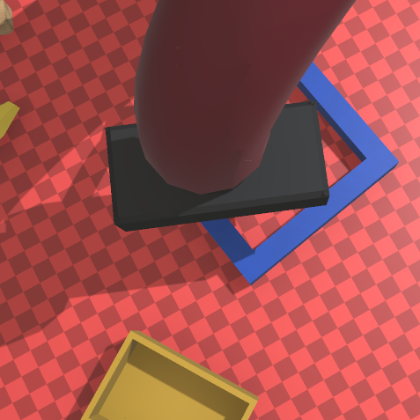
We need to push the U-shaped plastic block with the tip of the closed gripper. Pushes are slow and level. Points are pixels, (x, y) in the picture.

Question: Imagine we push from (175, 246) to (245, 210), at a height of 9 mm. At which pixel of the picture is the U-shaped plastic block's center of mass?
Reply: (292, 184)

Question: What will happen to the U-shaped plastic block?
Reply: It slides along with almost no turn.
